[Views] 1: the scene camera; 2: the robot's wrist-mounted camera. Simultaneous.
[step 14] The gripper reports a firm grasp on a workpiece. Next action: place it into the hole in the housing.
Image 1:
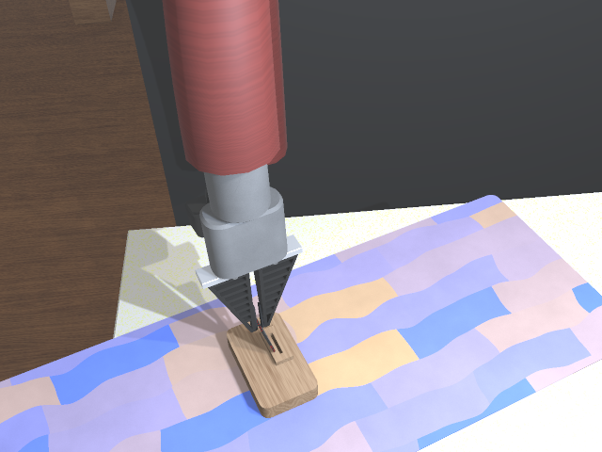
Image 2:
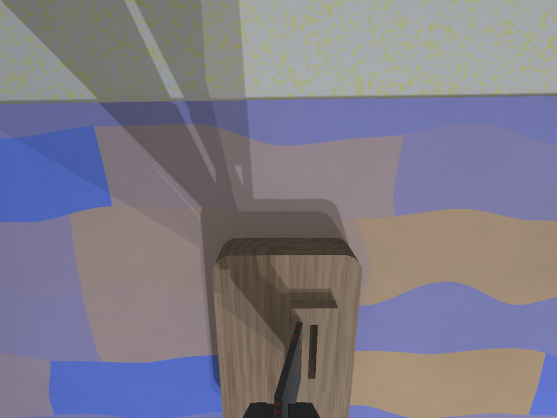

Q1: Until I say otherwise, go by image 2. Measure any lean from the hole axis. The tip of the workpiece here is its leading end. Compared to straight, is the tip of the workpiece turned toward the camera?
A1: No
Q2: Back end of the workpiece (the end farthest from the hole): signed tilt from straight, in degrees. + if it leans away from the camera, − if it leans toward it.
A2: -6°
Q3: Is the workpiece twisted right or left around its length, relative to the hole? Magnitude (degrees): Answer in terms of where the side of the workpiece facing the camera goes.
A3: 0 degrees
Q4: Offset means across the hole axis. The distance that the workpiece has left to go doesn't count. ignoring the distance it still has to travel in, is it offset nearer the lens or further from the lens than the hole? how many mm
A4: nearer the lens, 3 mm
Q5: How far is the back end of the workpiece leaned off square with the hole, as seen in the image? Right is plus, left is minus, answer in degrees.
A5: -14°
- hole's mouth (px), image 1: (276, 343)
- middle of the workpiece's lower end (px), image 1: (269, 342)
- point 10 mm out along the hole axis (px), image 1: (275, 336)
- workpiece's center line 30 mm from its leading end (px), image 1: (258, 324)
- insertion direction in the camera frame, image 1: [0.03, 0.71, 0.70]
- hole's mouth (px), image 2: (312, 352)
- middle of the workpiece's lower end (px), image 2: (299, 350)
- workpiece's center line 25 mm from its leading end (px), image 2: (283, 411)
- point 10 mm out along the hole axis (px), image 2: (316, 375)
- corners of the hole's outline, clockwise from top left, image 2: (310, 325), (317, 324), (315, 378), (308, 378)
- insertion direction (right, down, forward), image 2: [-0.01, -0.28, 0.96]
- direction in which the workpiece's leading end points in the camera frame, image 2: [0.25, -0.21, 0.95]
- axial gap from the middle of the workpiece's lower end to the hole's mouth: 1 mm
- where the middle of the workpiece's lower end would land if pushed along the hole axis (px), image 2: (298, 348)
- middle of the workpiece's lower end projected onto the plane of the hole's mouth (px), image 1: (269, 343)
